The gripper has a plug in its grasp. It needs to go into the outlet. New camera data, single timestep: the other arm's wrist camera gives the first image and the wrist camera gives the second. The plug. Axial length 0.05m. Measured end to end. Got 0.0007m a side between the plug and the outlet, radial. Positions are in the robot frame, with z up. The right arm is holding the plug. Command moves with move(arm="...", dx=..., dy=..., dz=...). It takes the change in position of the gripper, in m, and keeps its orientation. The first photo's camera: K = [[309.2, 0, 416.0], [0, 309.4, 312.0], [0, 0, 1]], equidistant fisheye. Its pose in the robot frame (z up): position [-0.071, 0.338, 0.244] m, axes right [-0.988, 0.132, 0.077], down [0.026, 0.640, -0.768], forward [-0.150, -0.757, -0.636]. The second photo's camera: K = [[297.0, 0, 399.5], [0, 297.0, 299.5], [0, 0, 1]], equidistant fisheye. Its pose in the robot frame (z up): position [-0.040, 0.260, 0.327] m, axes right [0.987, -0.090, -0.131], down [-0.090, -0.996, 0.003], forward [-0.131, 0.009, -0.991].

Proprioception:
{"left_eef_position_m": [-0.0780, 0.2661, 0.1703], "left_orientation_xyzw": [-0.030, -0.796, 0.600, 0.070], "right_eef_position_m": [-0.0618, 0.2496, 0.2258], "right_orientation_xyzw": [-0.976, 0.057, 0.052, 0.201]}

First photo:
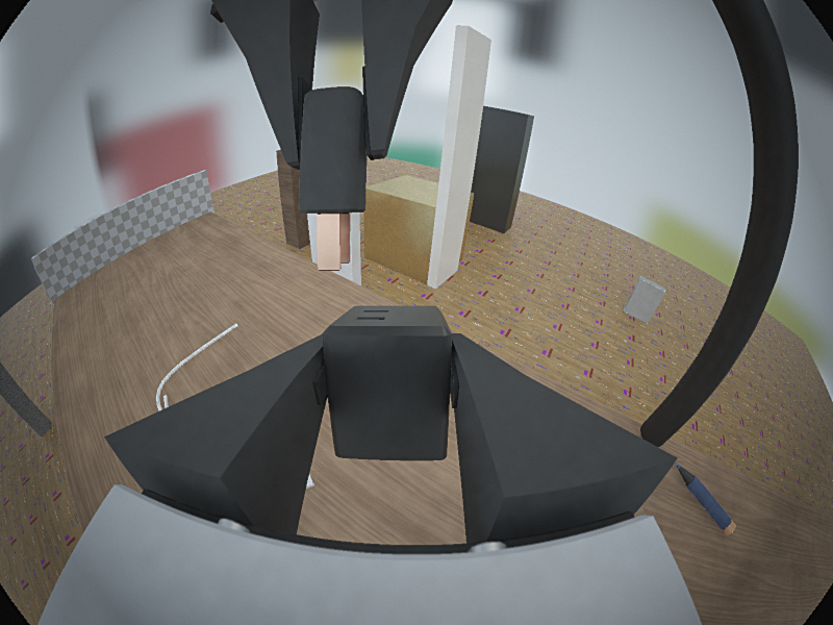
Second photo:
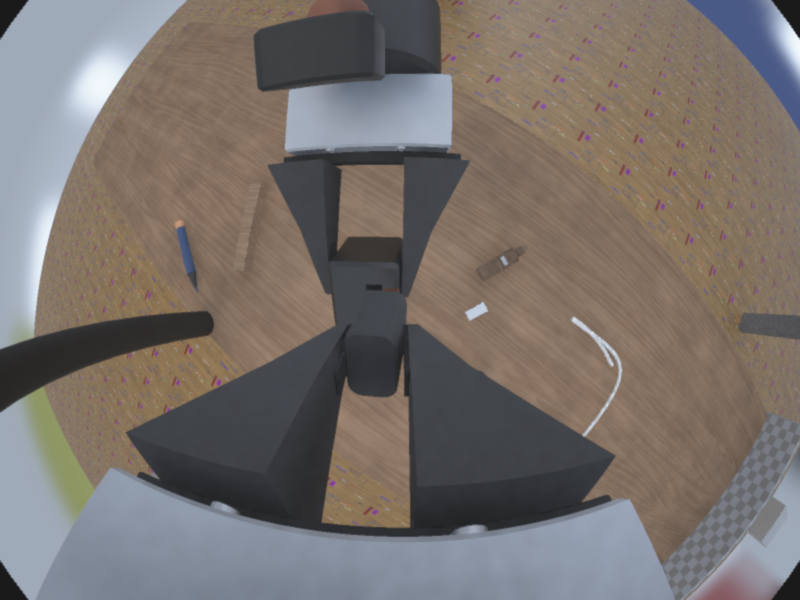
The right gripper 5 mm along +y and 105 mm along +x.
move(arm="right", dx=0.1050, dy=0.0050, dz=0.0000)
